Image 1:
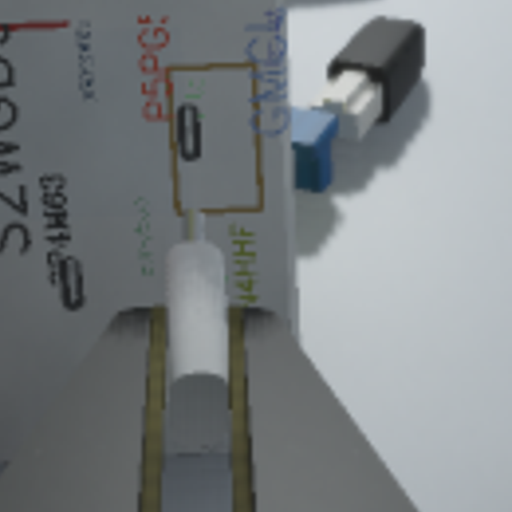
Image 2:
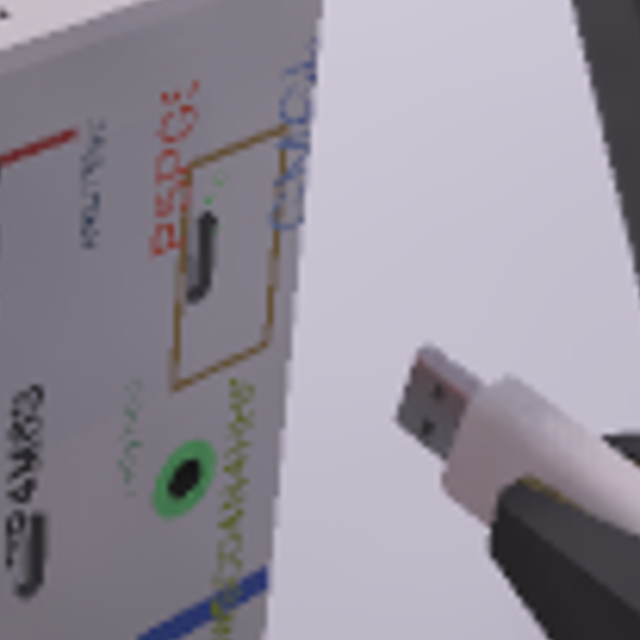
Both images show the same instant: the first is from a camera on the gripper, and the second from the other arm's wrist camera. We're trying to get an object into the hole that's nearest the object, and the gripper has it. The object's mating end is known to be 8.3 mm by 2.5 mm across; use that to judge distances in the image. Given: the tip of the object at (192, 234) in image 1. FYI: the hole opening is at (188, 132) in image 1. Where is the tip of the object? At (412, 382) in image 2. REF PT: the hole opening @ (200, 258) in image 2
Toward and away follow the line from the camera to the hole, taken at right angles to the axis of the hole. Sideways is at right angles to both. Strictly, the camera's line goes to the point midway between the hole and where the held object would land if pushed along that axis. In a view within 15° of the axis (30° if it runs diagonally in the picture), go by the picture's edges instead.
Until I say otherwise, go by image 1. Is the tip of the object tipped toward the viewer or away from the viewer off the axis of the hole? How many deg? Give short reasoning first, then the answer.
If it were straight, the object would be seen about 33° from end-on
It's seen about 43° from end-on
Its rear end leans 43 - 33 = 10° away from the viewer, so its tip points toward the viewer
Final answer: toward, 10°

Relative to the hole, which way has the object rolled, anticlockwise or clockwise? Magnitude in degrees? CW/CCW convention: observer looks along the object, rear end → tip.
clockwise, 3°

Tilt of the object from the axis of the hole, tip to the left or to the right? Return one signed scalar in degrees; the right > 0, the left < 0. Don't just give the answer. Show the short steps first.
Tip at (192, 234)
20 mm back along its center line: (197, 364)
If it were straight, that would be at (191, 339)
The difference has a component of 6.5 px to the right
At about 9.2 px/mm, that's 6.5 / 9.2 = 0.7 mm
Its rear end leans asin(0.7 / 20) = 2° that way, so its tip points to the left
Final answer: -2

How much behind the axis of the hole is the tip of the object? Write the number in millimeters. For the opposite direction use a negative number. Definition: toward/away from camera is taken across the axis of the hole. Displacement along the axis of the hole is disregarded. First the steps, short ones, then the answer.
Image 1: tip at (192, 234), hole at (188, 132)
Image 2: tip at (412, 382), hole at (200, 258)
Let g be the gap along the axis, d the offset away from image 1's camera, and s the offset to the right in image 1
s ≈ 0.7 mm
In image 1 it looks 12.1 mm out along the axis: 0.48 g + 0.88 d = 12.1
In image 2 it looks 20.0 mm out along the axis: 0.8 g + 0.34 d + 0.49 s = 20.0
Solving: g = 24.4 mm, d = 0.5 mm
Final answer: 0.5
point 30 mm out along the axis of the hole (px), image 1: (186, 256)
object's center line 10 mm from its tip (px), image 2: (505, 454)
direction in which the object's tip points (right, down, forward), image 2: [-0.66, -0.47, 0.58]
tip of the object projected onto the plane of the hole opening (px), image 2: (205, 262)
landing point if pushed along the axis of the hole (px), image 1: (193, 136)
